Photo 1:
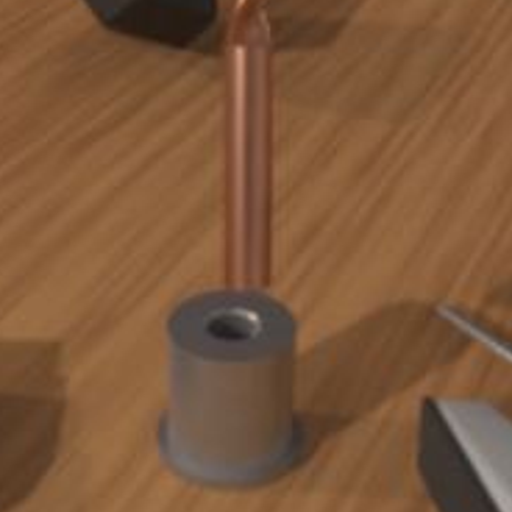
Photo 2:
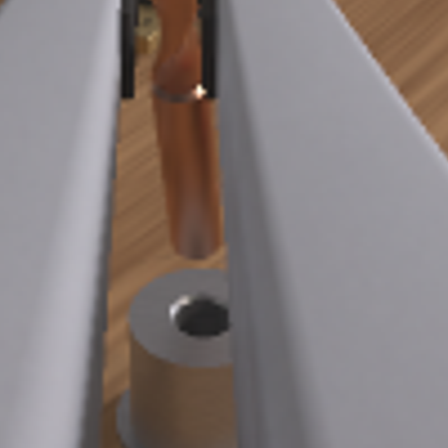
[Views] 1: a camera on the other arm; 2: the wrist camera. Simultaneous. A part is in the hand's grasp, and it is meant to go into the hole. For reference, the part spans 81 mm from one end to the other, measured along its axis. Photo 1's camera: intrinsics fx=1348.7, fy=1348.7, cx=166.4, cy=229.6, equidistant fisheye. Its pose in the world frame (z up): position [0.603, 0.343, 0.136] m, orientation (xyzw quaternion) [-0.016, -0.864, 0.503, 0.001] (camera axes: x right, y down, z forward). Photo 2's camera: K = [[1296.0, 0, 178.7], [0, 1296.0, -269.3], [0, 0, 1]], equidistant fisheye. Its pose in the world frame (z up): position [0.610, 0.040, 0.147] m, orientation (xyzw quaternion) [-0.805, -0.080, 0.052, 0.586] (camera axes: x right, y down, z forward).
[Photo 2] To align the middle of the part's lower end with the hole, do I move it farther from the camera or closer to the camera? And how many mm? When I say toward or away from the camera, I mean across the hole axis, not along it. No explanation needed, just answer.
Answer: 5 mm closer
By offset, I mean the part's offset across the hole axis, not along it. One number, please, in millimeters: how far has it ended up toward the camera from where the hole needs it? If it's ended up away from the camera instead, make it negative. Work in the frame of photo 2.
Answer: -5 mm
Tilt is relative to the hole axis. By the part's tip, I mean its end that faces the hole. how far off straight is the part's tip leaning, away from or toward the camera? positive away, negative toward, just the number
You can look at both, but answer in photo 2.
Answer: +18°
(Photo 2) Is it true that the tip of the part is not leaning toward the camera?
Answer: Yes
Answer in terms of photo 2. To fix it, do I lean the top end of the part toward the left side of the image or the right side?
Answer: Right side
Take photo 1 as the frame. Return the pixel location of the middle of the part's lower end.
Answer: (247, 288)
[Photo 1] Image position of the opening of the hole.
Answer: (231, 324)
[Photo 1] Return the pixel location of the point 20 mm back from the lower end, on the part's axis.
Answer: (248, 154)
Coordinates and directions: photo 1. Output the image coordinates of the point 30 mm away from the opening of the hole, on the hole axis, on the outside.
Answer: (234, 149)
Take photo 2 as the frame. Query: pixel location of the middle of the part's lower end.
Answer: (196, 241)
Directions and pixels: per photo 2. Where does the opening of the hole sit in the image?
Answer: (202, 315)
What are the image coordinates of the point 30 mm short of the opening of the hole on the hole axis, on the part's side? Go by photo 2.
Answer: (207, 142)
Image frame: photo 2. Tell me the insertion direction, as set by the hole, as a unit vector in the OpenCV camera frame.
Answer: [-0.01, 0.95, 0.31]
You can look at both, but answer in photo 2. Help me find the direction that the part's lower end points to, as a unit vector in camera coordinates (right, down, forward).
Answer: [0.06, 0.81, 0.58]
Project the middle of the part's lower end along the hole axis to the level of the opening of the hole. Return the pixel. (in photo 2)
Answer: (195, 291)
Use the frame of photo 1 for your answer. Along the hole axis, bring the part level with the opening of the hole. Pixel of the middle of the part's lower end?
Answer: (246, 341)
